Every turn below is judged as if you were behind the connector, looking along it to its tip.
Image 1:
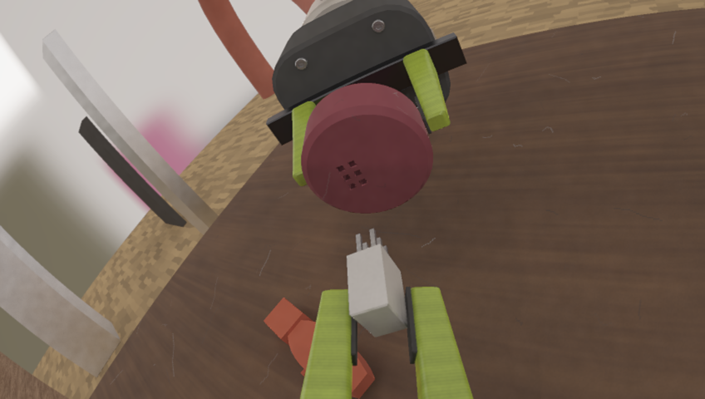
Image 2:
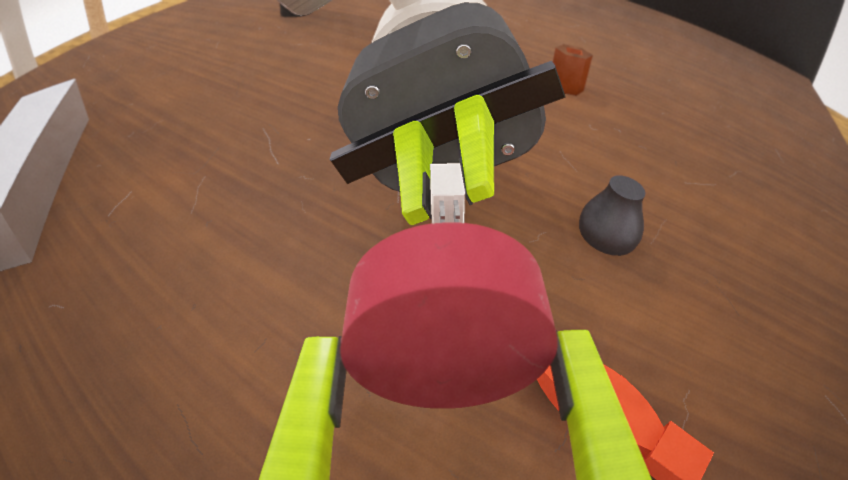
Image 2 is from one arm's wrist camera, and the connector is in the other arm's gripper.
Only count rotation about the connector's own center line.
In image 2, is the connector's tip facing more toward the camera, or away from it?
toward
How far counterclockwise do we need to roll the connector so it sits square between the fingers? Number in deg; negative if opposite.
-25
